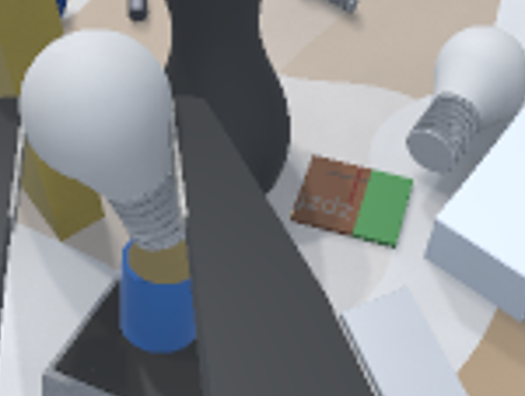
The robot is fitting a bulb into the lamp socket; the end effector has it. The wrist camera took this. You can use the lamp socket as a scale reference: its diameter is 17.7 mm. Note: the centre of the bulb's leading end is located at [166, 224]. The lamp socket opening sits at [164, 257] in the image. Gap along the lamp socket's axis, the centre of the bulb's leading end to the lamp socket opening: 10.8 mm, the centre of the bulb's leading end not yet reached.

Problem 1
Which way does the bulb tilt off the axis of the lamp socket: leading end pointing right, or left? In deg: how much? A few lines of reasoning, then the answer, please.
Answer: Leading end at [166, 224]
50 mm back along its center line: [65, 53]
If it were straight, that would be at [177, 32]
The difference has a component of 111.7 px left
At about 5.11 px/mm, that's 111.7 / 5.11 = 21.9 mm
Its rear end leans asin(21.9 / 50) = 26° that way, so its leading end points right
Answer: 26° right
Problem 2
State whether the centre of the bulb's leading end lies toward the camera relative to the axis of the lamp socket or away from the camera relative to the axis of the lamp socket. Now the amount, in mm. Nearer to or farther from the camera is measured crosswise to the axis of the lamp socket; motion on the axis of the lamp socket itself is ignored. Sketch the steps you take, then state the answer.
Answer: Leading end at [166, 224], lamp socket at [164, 257]
Gap along the axis ≈ 10.8 mm
Pushed straight in, it lands at [164, 258]
Its miss has a component of 1.0 px toward the camera
Scale that way ≈ 2.95 px/mm
Offset = 1.0 / 2.95 = 0.3 mm
Answer: 0.3 mm toward
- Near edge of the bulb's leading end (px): [165, 248]
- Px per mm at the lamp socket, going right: 4.3
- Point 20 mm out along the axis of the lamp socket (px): [169, 193]
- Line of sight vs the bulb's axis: 51°
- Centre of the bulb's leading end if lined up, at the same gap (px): [167, 223]
